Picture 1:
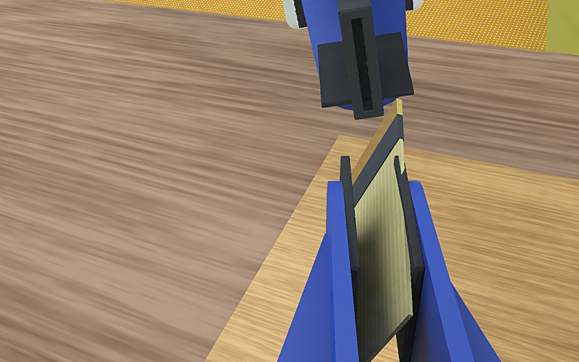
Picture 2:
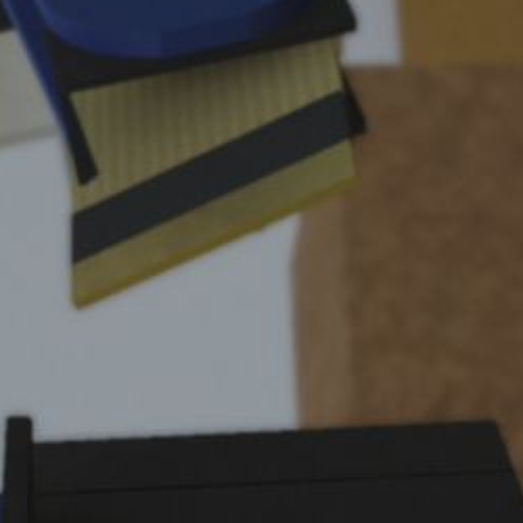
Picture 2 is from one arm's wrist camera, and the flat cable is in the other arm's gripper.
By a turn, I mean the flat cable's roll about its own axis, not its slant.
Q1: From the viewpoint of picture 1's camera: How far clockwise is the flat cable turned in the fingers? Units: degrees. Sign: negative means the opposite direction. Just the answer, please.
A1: 20

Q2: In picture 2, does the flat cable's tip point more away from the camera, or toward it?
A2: toward
